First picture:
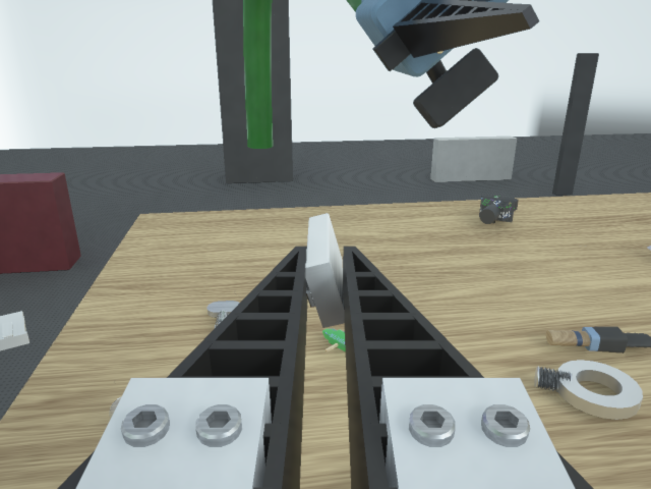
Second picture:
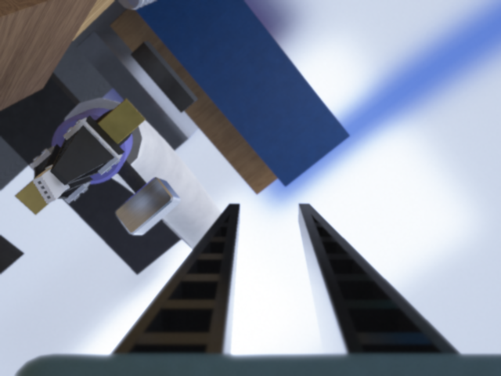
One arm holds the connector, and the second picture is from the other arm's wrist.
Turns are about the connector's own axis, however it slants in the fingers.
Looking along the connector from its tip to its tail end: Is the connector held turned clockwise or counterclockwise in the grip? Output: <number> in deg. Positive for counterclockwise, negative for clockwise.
-15.4

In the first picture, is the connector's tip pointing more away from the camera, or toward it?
away
